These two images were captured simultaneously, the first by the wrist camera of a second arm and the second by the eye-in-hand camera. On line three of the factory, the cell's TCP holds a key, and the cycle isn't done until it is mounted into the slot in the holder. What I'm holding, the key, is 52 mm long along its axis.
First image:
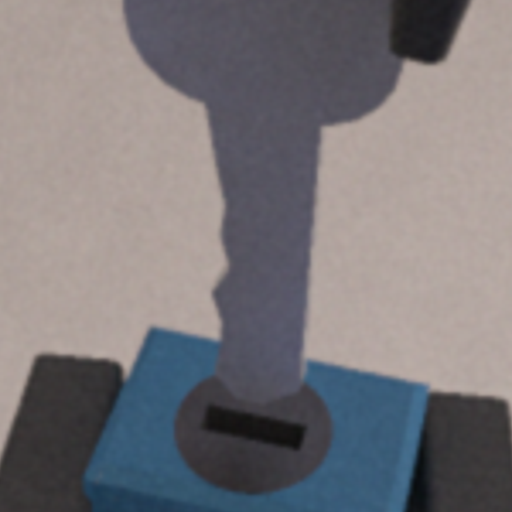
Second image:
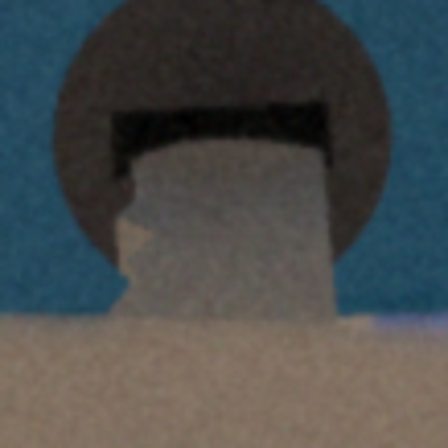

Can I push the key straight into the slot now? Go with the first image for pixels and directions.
Yes. It's lined up and straight, so slide it straight in.
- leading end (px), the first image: [252, 391]
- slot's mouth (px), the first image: [253, 427]
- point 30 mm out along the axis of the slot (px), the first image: [263, 189]
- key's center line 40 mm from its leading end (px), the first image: [268, 21]
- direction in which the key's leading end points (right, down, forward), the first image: [-0.08, 0.70, 0.71]
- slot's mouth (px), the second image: [221, 139]
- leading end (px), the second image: [215, 166]
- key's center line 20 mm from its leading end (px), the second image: [210, 284]
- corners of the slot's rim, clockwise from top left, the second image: [109, 111], [330, 100], [333, 168], [113, 178]
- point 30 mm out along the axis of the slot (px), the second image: [213, 316]
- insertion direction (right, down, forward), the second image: [0.01, -0.29, 0.96]
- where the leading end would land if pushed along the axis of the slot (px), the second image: [217, 140]
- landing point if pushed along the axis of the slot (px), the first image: [251, 427]
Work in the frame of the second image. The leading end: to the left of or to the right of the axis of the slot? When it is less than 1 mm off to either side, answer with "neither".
neither
